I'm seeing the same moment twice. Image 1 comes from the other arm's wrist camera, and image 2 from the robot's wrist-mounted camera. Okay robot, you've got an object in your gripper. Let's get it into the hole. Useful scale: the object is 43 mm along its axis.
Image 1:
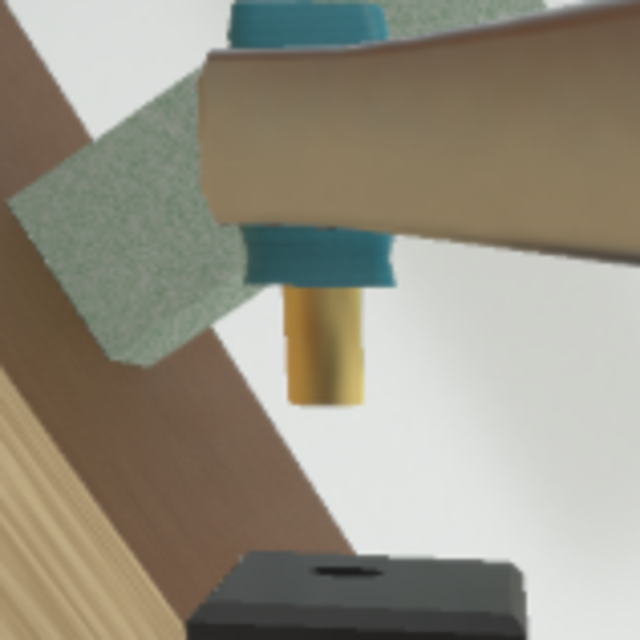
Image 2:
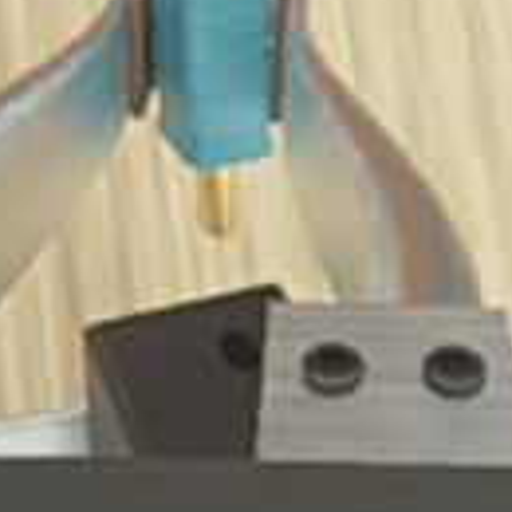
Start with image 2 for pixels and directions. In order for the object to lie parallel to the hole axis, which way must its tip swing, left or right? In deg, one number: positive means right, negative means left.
-0.6
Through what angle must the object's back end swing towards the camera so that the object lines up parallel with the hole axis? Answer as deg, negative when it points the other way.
1.9
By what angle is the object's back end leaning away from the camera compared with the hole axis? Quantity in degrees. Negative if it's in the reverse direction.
1.9
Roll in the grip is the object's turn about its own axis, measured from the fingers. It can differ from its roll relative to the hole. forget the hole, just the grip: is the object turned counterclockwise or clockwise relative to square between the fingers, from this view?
counterclockwise
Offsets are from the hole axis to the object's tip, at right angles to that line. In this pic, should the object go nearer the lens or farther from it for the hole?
Nearer
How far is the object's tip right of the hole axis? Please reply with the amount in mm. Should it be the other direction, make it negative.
-3.6
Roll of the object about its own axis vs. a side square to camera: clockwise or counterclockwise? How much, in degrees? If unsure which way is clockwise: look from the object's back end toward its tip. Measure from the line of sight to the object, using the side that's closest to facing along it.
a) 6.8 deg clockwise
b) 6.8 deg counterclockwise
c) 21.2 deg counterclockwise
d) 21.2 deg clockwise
c
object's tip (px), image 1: (326, 404)
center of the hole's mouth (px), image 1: (346, 572)
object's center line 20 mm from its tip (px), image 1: (319, 231)
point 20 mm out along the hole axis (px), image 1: (346, 417)
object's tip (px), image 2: (215, 223)
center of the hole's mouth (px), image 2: (239, 350)
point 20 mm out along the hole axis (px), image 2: (240, 237)
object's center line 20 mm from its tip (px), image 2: (213, 97)
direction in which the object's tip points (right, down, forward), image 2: [-0.02, 0.94, 0.35]
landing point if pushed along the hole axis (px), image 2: (216, 347)
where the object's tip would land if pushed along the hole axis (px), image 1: (328, 576)
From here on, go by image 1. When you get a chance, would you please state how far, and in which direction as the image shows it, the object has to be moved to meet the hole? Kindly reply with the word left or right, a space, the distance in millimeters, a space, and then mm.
right 2.4 mm
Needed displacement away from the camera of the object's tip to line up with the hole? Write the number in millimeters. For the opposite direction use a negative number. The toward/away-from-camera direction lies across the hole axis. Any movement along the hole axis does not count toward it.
2.8
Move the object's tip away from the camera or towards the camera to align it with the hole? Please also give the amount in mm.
2.8 mm away
